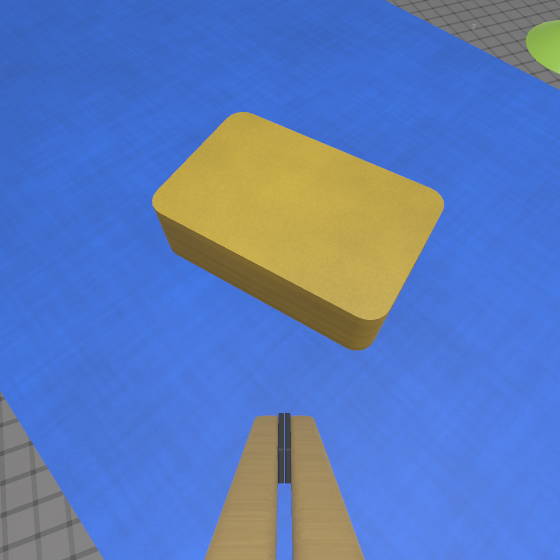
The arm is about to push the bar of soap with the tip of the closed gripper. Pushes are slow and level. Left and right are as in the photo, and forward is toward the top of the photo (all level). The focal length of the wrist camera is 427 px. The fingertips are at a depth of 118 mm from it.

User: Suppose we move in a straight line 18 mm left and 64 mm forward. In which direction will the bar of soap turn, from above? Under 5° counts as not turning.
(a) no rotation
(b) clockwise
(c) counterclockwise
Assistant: b

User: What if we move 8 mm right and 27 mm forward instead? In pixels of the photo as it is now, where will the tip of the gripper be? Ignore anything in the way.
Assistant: [310, 336]
